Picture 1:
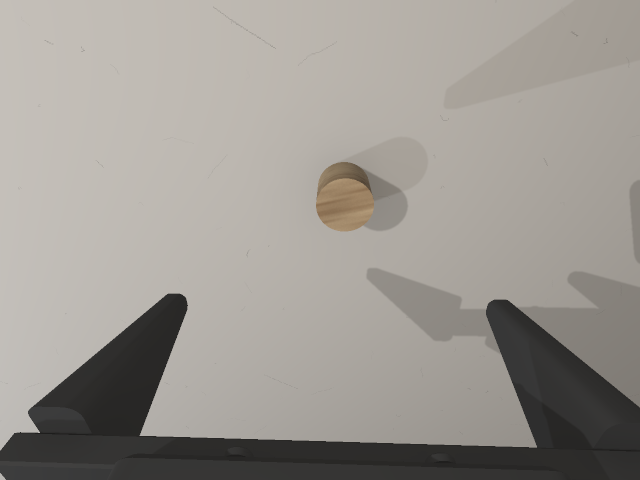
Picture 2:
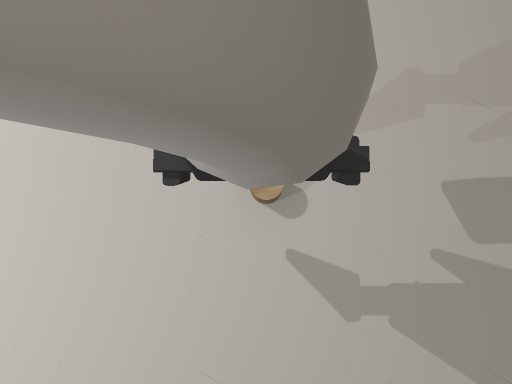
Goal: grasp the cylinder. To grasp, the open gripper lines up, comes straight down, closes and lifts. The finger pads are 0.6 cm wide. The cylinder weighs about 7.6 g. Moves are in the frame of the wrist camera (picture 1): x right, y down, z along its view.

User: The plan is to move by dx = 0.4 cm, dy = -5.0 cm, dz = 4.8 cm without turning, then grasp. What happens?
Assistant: It slips out as the fingers close.

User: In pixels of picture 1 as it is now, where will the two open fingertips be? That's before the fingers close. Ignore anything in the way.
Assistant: [236, 172] and [445, 173]

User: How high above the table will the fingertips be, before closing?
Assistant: 1.8 cm

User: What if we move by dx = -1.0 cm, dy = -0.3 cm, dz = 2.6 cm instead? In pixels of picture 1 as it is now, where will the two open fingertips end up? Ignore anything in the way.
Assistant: [186, 281] and [427, 286]

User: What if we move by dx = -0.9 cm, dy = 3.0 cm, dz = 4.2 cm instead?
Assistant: [203, 354] and [420, 359]

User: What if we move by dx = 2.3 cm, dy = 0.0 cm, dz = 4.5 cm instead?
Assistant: [277, 283] and [490, 287]

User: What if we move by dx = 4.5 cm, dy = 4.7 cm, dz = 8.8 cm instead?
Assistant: [324, 357] and [492, 361]
